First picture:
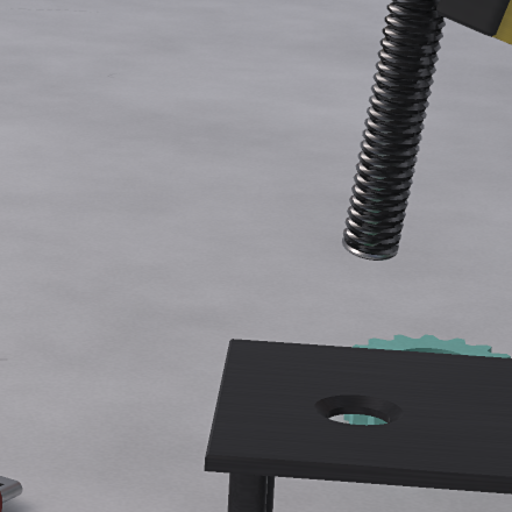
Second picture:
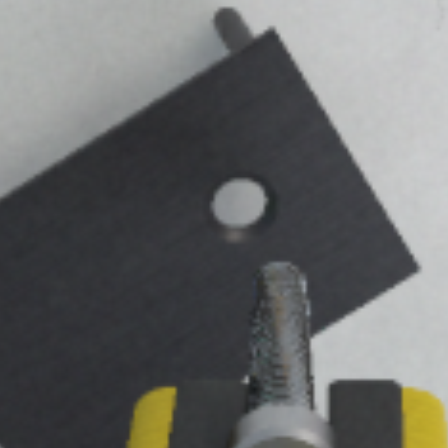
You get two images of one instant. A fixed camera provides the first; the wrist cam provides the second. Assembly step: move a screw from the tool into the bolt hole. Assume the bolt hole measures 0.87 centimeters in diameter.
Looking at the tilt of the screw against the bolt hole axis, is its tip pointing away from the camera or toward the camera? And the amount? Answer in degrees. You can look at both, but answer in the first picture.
away, 10 deg

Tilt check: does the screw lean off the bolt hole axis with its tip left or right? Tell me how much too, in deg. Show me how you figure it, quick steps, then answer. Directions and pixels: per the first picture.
Tip at [369, 248]
30 mm back along its center line: [410, 44]
If it were straight, that would be at [383, 30]
The difference has a component of 27.6 px right
At about 7.63 px/mm, that's 27.6 / 7.63 = 3.6 mm
Its tail end leans asin(3.6 / 30) = 7° that way, so its tip points left
Final answer: left, 7 deg

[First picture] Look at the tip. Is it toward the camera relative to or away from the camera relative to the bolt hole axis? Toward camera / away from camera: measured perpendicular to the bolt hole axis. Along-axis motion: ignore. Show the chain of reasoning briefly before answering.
The first picture: tip at [369, 248], bolt hole at [358, 409]
The second picture: tip at [279, 285], bolt hole at [241, 207]
Let g be the gap along the axis, d the offset away from the first picture's camera, and s the offset to the right in the first picture
s ≈ 0.0 mm
In the first picture it looks 21.8 mm out along the axis: 0.94 g + 0.33 d = 21.8
In the second picture it looks 12.6 mm out along the axis: 0.42 g + 0.89 d + 0.15 s = 12.6
Solving: g = 21.8 mm, d = 3.9 mm
Final answer: away

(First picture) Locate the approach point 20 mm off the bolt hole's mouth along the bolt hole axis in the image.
[367, 268]

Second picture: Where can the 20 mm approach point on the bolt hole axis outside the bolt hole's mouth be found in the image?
[264, 260]

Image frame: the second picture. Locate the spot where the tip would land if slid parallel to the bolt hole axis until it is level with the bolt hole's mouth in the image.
[253, 225]

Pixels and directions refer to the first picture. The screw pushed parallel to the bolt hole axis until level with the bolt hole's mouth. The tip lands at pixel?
[359, 400]

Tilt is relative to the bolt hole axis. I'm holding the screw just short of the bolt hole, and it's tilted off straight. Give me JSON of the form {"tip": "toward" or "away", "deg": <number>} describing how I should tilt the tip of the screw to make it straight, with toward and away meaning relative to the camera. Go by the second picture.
{"tip": "toward", "deg": 9}

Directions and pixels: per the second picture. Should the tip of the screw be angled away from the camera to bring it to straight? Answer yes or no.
no
